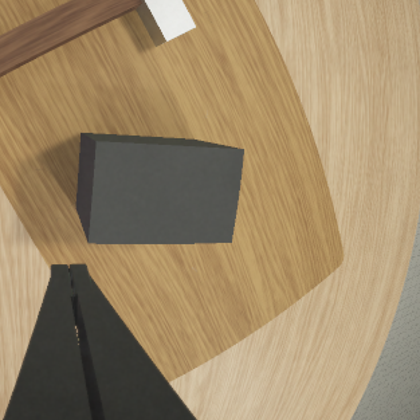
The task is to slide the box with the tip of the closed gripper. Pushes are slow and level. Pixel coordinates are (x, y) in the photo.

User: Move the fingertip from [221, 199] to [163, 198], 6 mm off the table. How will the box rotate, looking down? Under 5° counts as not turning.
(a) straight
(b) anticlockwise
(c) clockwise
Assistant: c

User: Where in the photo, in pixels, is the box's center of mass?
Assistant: [151, 183]

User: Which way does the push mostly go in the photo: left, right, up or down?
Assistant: left
